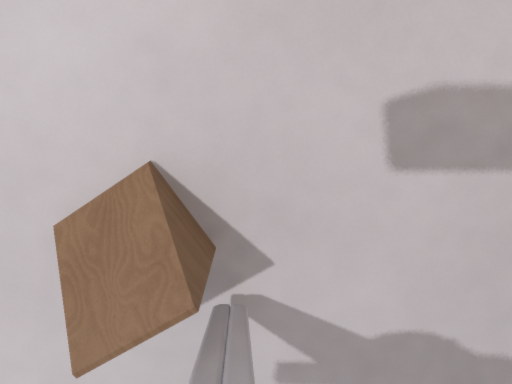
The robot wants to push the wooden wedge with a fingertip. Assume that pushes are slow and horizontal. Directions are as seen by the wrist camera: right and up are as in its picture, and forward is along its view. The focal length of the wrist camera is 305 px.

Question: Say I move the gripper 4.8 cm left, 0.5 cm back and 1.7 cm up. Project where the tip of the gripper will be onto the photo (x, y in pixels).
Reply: (103, 269)

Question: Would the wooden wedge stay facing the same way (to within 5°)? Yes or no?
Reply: No
